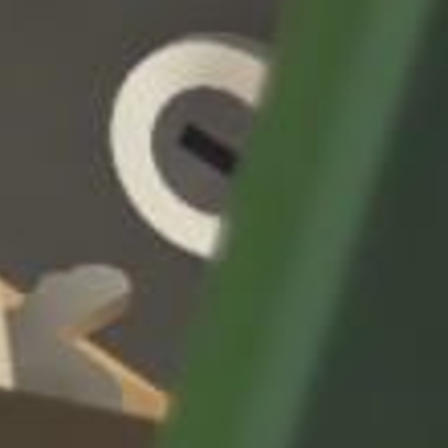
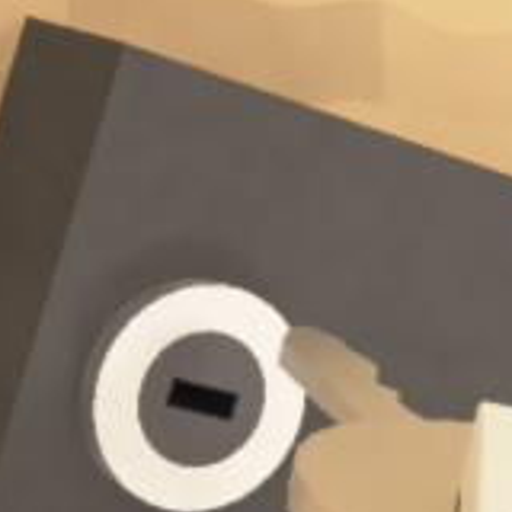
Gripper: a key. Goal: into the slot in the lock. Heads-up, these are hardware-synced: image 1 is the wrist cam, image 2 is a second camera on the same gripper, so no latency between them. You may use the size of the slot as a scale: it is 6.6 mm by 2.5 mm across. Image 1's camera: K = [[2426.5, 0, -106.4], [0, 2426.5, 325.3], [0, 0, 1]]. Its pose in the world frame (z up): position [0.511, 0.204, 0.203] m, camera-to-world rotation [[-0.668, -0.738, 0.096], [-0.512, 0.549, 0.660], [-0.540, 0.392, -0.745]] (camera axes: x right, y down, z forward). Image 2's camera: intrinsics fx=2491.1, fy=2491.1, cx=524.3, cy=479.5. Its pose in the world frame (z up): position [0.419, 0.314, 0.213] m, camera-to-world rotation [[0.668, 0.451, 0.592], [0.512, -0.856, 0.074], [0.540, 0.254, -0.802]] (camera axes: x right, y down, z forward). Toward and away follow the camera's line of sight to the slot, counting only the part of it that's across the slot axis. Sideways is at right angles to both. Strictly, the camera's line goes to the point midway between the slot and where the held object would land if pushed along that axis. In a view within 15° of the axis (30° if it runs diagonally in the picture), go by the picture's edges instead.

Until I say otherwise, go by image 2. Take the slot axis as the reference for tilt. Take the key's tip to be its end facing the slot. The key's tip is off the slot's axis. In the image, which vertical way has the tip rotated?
Up
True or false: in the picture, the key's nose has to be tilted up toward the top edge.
False
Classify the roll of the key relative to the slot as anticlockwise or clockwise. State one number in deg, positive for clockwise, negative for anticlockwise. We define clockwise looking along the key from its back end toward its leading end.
-13
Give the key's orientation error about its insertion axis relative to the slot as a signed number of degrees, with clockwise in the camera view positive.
-13°
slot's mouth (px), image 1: [213, 152]
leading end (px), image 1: [110, 279]
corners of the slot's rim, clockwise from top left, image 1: [187, 120], [250, 161], [238, 184], [176, 143]
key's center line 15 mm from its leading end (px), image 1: [34, 320]
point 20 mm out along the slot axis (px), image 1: [103, 236]
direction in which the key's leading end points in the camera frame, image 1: [0.48, -0.24, 0.84]
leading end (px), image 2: [298, 337]
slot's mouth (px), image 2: [202, 399]
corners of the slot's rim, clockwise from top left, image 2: [173, 377], [239, 393], [230, 421], [164, 405]
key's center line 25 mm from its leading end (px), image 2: [438, 470]
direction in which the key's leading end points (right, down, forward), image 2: [-0.48, -0.44, 0.76]
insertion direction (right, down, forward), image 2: [-0.54, -0.25, 0.80]
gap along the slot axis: 13 mm
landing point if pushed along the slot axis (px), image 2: [229, 307]
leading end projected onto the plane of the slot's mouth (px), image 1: [178, 225]
